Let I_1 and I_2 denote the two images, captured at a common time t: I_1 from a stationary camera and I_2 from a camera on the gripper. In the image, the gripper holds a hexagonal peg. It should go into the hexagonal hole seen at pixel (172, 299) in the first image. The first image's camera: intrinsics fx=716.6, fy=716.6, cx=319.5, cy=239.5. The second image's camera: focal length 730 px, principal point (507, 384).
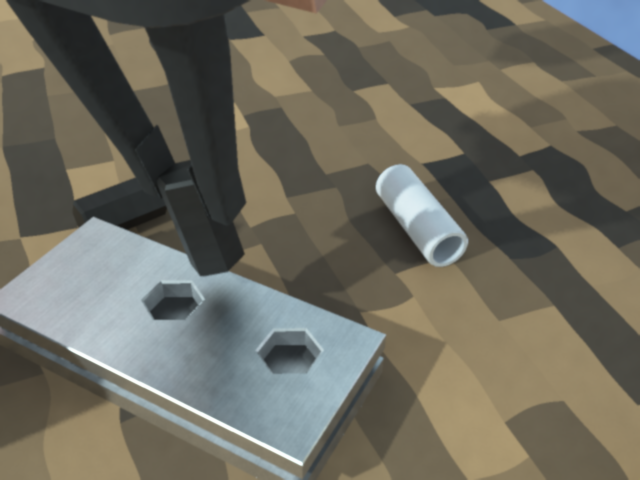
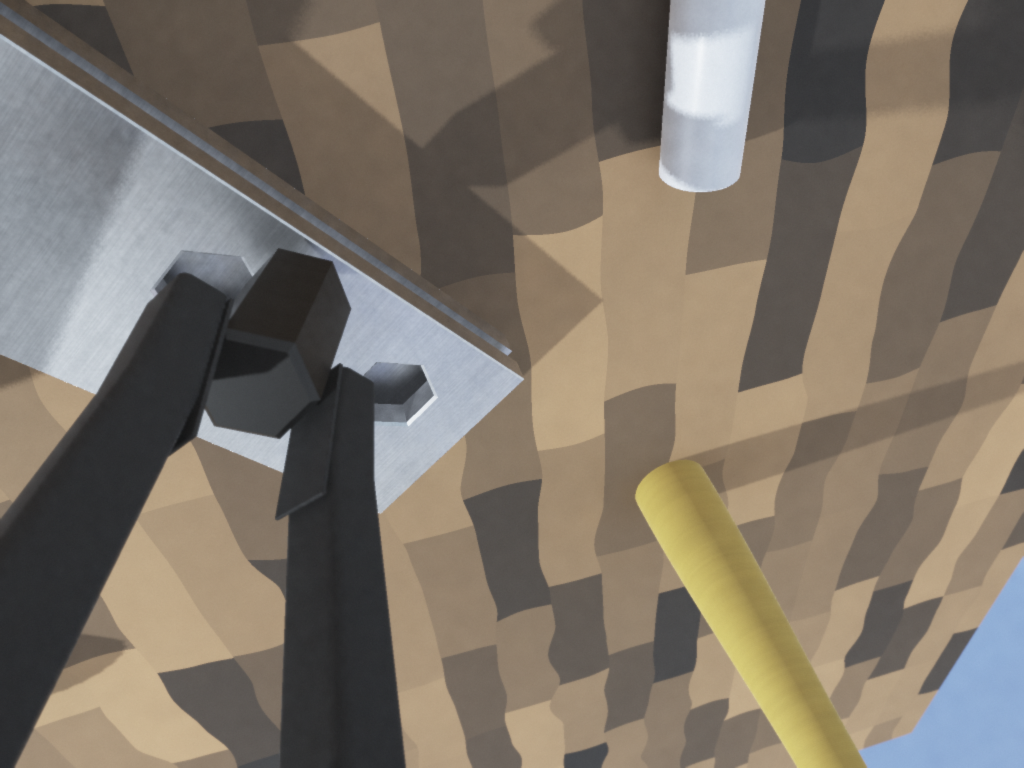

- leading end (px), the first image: (218, 261)
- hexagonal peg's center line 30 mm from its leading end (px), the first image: (190, 189)
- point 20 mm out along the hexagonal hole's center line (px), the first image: (165, 257)
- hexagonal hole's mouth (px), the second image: (211, 295)
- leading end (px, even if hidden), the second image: (300, 294)
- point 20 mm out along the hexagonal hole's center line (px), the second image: (206, 354)
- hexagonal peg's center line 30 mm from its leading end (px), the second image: (262, 367)
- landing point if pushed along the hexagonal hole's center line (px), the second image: (298, 267)
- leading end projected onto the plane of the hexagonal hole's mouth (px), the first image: (220, 282)

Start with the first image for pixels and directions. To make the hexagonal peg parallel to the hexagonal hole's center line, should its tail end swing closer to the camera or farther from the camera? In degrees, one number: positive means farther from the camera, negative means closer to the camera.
-10

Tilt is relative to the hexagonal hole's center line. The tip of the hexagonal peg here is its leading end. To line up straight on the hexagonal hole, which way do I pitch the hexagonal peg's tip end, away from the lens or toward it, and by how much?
Away from the lens, 10°

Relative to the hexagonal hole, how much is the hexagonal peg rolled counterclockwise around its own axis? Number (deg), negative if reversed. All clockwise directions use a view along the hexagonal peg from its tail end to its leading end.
-2

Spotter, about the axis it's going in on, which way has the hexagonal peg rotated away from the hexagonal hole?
Clockwise

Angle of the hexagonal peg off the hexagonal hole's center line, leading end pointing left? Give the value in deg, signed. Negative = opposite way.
-12

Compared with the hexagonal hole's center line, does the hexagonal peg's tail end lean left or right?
left

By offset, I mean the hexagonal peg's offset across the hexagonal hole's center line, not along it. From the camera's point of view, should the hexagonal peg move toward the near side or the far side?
Toward the near side.

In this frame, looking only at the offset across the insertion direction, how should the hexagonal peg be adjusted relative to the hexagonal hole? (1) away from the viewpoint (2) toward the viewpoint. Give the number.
2

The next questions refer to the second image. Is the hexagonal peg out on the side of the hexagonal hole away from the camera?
No

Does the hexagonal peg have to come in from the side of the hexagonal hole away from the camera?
No
